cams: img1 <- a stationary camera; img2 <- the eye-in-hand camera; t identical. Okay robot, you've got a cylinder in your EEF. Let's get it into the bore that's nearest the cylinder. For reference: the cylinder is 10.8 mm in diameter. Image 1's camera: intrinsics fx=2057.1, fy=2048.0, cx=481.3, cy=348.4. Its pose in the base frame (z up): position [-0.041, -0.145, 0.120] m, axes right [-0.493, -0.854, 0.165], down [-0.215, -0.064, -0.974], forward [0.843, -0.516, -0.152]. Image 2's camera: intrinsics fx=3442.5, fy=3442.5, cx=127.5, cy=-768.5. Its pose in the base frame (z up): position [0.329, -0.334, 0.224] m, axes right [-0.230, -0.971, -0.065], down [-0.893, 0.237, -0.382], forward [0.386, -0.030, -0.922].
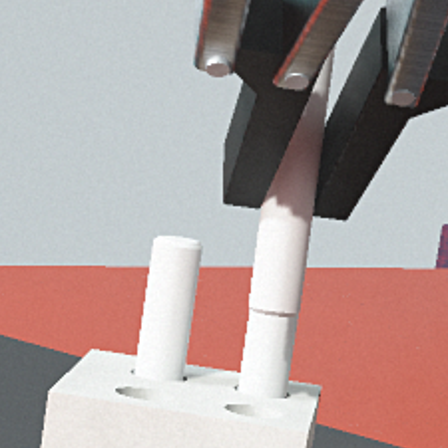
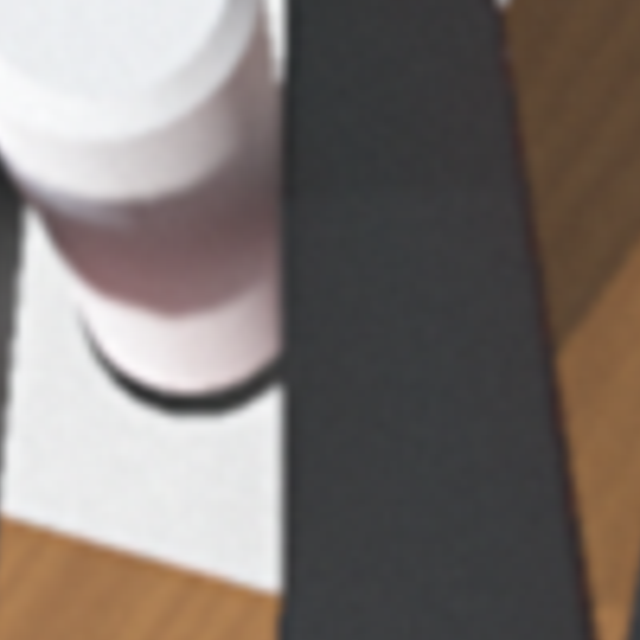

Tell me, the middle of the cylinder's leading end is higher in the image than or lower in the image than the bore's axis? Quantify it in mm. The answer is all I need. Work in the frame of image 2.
Lower, 1.0 mm
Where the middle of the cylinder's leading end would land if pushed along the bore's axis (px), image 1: (258, 412)
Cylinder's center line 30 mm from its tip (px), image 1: (292, 173)
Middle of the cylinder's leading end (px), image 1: (273, 314)
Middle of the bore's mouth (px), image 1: (253, 411)
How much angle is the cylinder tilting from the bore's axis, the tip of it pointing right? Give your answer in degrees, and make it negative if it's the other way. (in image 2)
0
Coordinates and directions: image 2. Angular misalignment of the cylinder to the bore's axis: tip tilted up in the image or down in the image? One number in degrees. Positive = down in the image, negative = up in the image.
4
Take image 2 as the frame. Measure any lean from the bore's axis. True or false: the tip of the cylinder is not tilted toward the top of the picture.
True
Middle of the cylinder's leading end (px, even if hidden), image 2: (193, 274)
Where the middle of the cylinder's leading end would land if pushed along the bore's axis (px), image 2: (212, 315)
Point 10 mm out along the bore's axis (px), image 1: (260, 365)
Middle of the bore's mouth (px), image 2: (195, 296)
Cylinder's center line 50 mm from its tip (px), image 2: (114, 25)
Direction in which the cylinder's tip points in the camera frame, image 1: [-0.14, 0.99, 0.09]
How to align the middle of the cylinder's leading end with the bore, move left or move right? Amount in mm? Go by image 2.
Left, 0.9 mm
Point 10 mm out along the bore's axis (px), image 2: (186, 277)
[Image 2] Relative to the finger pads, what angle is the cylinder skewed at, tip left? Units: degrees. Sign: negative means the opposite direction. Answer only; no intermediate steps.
0
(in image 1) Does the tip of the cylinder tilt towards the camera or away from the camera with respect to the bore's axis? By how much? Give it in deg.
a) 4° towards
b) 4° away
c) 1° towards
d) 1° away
a
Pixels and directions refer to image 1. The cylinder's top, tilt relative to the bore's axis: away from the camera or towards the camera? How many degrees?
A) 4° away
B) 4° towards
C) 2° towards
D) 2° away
A
